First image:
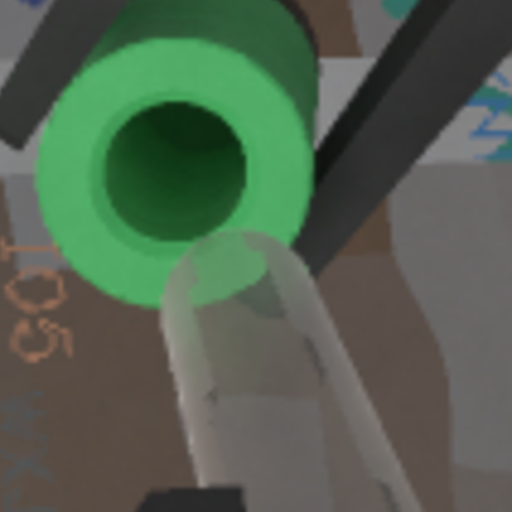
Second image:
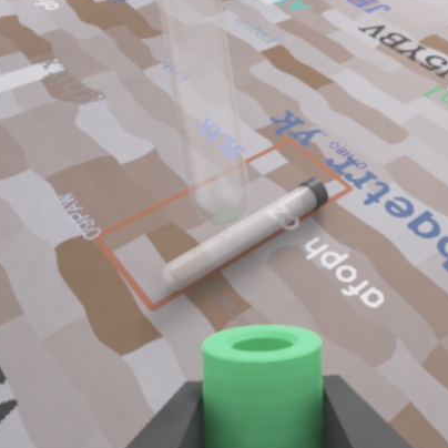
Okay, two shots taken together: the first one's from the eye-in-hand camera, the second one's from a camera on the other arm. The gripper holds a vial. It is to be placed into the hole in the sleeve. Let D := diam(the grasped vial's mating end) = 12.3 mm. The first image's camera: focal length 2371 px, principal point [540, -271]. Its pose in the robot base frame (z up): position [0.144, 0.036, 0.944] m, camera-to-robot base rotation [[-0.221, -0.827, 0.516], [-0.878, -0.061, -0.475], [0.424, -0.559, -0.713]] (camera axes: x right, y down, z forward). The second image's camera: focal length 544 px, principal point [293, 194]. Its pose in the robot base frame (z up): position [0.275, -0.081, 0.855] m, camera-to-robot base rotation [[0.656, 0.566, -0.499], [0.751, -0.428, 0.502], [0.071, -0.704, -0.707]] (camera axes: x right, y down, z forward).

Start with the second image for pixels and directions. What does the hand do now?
Swing the vial's back end 7 degrees right and 4 degrees away from the camera, pivoting on its tip. Shift the vial 7.3 mm right and 0.7 mm away from the camera. Then guide it straight in.
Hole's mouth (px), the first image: [174, 174]
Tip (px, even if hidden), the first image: [231, 286]
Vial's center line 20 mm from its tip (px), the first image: [257, 362]
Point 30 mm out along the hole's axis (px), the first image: [146, 261]
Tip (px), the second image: [224, 223]
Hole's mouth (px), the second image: [262, 340]
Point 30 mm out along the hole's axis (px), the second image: [259, 199]
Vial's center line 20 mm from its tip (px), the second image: [209, 127]
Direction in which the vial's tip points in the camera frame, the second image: [0.14, 0.98, 0.11]
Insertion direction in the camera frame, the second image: [0.02, 1.00, 0.02]
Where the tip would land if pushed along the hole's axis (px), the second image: [227, 343]
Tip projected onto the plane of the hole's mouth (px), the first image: [245, 211]
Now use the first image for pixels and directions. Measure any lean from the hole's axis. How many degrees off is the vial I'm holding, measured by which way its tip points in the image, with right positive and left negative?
-8°
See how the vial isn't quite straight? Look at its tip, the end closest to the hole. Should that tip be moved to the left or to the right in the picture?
Right
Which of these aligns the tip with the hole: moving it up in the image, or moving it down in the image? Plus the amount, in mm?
Up, 3.5 mm
